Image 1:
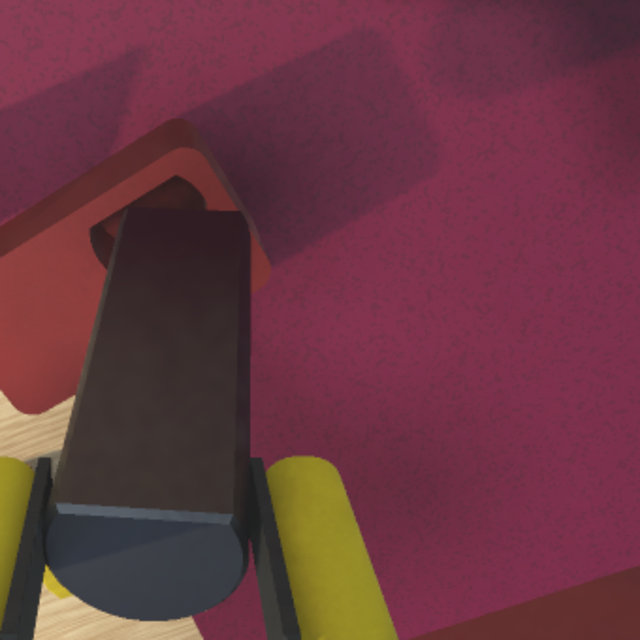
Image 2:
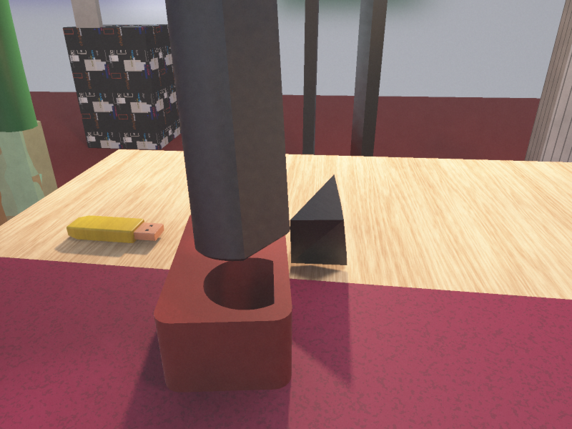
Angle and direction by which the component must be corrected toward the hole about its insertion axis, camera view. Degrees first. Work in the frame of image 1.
32° counterclockwise
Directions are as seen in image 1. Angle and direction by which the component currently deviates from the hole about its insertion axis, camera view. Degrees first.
32° clockwise
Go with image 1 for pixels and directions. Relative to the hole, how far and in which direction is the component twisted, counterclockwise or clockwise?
It's twisted 32° clockwise.
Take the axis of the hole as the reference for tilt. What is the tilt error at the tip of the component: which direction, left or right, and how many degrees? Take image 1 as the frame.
Right, 8°
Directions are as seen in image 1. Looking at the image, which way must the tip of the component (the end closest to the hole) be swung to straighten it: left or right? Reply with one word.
left
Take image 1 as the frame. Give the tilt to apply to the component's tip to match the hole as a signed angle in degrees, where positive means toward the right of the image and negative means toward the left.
-8°
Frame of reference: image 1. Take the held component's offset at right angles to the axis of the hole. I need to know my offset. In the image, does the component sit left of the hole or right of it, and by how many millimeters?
Right of it, 7.3 mm
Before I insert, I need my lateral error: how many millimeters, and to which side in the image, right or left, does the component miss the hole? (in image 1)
7.3 mm, right
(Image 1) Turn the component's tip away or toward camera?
away
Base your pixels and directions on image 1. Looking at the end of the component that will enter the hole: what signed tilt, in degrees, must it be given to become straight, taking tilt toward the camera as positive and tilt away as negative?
-7°
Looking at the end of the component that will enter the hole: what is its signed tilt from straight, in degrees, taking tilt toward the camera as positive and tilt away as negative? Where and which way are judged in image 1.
7°
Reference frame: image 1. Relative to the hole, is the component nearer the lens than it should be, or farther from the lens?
Nearer
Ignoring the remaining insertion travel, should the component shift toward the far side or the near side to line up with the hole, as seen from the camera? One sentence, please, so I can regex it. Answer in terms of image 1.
It should shift toward the far side.
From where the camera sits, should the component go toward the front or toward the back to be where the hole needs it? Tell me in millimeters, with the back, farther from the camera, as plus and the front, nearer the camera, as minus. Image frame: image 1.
+3.6 mm
